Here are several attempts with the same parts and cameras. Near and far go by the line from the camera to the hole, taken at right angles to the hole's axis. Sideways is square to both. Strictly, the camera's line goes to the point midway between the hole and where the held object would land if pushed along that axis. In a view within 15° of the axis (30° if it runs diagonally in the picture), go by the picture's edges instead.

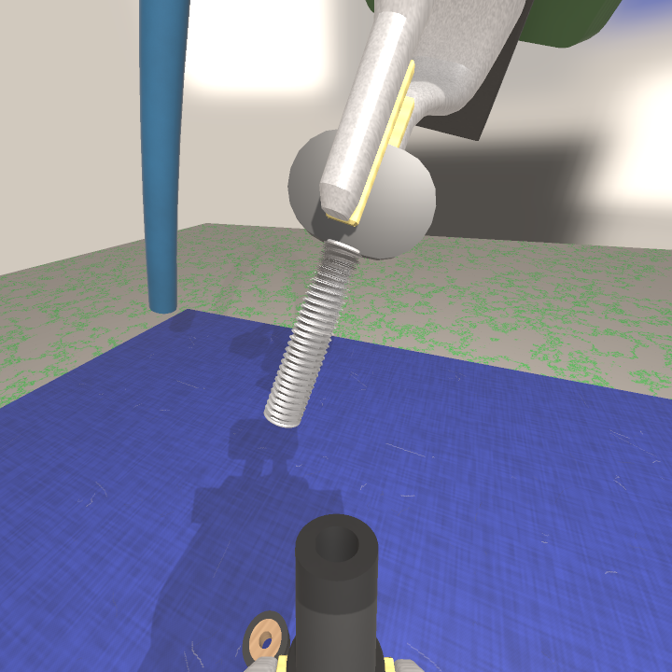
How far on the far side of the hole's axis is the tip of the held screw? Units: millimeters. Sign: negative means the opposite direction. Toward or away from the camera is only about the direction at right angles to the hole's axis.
3.9

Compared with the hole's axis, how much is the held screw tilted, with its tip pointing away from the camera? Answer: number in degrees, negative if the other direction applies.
7

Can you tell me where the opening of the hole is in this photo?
(336, 542)

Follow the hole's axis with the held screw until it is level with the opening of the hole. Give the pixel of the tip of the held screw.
(283, 526)

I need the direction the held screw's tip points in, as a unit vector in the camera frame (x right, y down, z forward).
[-0.35, 0.92, 0.18]

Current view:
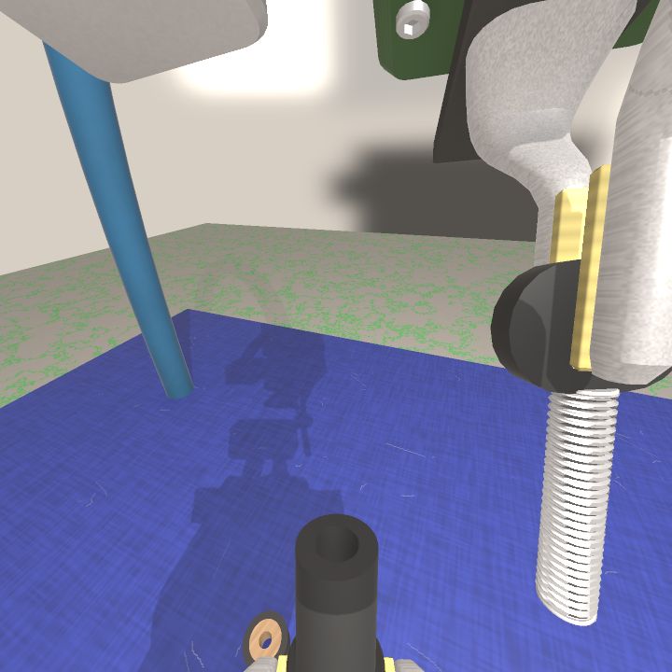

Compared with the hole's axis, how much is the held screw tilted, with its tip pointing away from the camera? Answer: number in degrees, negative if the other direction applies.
2

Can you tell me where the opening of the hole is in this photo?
(336, 542)

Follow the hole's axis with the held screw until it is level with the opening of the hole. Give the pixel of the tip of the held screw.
(564, 602)

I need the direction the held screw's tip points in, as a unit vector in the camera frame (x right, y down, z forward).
[0.03, 0.99, 0.14]

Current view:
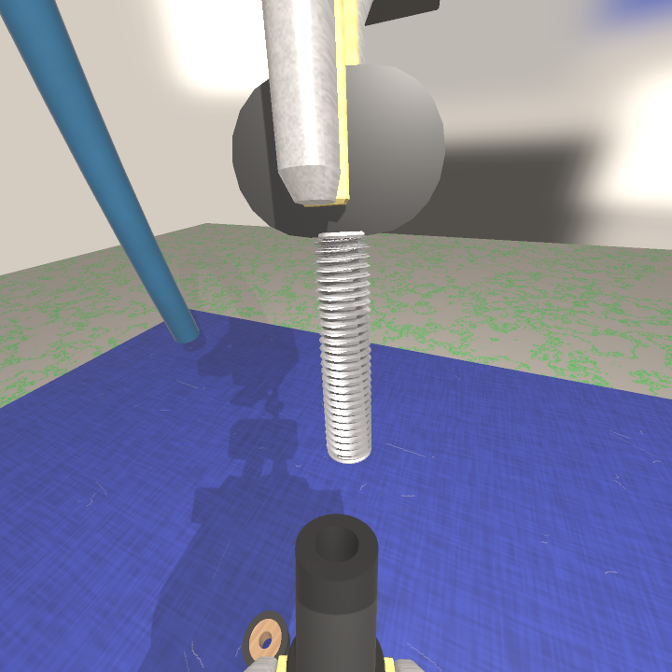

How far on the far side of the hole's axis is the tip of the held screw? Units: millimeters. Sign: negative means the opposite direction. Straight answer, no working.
-3.5

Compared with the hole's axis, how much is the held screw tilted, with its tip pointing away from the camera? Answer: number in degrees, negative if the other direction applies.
12

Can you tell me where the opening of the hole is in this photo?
(336, 542)

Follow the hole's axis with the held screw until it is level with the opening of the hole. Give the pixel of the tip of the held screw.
(347, 563)

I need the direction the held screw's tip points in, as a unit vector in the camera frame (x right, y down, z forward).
[0.05, 0.95, 0.32]
